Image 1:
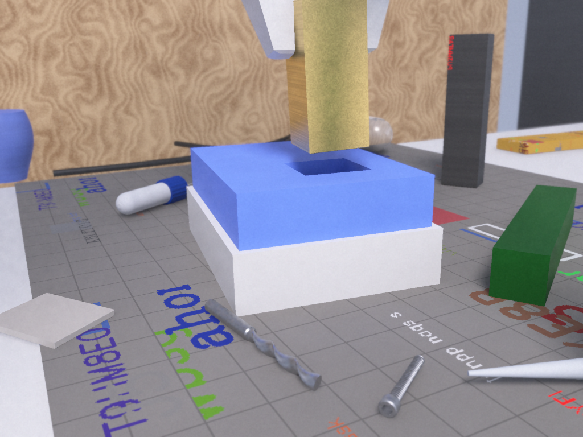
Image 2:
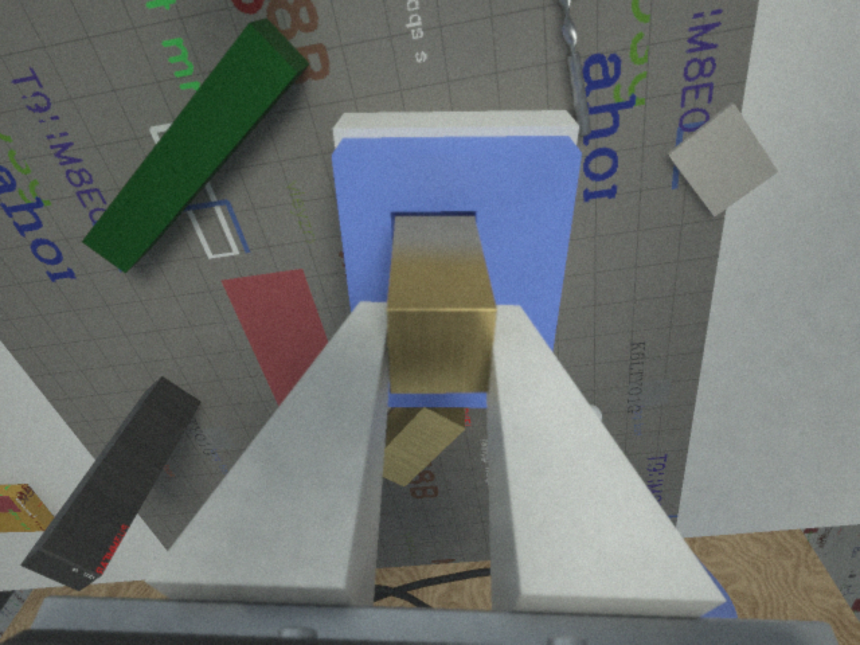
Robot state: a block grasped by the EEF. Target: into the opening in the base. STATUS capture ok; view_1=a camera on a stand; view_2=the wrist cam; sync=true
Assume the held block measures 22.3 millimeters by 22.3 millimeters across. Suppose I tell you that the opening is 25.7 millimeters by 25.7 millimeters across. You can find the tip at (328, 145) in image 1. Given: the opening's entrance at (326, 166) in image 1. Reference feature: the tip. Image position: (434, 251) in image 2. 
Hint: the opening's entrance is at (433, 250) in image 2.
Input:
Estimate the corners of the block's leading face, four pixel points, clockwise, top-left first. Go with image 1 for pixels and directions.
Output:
(291, 143), (345, 137), (369, 146), (309, 154)

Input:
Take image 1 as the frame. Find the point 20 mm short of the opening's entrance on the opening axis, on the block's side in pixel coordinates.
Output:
(325, 112)

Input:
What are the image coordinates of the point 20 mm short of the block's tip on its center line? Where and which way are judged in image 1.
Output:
(326, 89)

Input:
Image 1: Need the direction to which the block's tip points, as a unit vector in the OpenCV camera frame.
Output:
[0.06, 0.95, 0.31]

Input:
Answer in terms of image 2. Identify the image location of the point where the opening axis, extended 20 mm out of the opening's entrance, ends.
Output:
(432, 282)

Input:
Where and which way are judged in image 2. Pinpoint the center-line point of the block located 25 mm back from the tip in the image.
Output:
(437, 294)

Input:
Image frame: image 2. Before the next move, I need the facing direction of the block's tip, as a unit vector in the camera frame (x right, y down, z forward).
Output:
[-0.02, -0.55, 0.84]

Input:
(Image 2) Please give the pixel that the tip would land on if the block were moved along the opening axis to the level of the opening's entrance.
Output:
(435, 239)

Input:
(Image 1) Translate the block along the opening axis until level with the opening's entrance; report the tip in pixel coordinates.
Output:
(328, 168)

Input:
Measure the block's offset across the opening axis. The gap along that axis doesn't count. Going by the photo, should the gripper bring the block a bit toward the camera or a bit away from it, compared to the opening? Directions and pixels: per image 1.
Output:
A bit away from the camera, 4 mm.

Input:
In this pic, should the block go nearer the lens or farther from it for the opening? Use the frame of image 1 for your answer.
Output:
Farther

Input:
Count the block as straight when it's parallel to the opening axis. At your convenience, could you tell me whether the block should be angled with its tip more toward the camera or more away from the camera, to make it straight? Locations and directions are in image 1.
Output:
Toward

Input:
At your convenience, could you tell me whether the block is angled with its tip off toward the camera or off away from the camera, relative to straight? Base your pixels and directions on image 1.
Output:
Away

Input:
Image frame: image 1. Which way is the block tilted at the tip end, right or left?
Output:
Right

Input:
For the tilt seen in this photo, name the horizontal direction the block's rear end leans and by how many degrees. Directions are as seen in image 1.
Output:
Left, 2.2°
